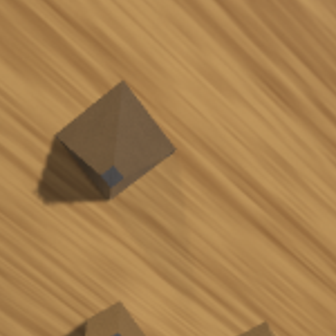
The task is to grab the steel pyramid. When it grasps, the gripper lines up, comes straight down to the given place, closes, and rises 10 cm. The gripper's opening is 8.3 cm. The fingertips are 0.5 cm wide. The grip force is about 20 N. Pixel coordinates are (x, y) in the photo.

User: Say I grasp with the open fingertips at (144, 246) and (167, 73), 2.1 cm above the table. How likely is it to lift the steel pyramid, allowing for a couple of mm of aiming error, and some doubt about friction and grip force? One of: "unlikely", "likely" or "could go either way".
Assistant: unlikely
